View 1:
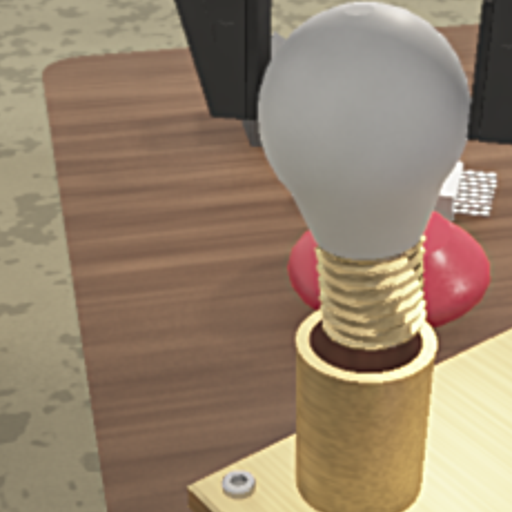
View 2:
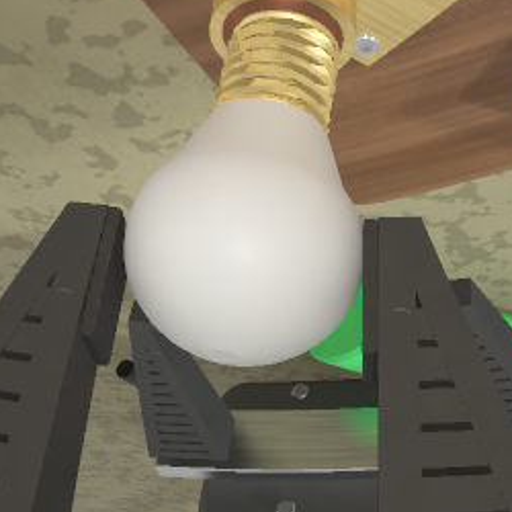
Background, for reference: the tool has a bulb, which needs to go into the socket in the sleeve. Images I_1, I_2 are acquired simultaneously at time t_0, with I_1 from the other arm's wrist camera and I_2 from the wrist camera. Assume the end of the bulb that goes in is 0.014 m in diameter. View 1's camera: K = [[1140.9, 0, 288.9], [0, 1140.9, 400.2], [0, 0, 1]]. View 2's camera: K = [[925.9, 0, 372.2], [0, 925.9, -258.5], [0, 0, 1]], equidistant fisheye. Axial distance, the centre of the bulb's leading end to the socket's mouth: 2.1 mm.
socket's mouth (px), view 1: [366, 339]
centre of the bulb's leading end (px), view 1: [372, 322]
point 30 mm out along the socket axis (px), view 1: [377, 131]
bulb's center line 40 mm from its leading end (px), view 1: [360, 27]
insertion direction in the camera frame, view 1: [0.00, 0.79, 0.62]
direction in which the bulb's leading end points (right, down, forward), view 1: [0.08, 0.79, 0.61]
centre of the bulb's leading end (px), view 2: [285, 44]
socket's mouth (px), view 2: [282, 37]
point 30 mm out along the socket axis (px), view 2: [263, 242]
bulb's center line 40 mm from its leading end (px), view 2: [226, 338]
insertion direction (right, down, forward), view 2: [0.00, -0.50, 0.86]
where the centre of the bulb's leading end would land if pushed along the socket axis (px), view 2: [287, 31]
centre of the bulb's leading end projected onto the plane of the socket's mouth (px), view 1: [372, 335]

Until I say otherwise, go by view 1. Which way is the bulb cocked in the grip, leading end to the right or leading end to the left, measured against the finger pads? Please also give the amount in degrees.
right, 5°

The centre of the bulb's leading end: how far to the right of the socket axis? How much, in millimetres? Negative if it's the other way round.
1

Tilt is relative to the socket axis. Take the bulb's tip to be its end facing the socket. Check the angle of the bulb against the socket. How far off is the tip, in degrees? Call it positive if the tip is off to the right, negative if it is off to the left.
+5°

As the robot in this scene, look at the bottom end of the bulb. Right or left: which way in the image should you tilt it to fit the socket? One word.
left

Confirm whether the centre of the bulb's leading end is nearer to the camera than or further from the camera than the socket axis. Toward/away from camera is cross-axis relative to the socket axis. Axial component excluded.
further

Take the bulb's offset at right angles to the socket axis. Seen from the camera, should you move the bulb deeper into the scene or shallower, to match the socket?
Shallower
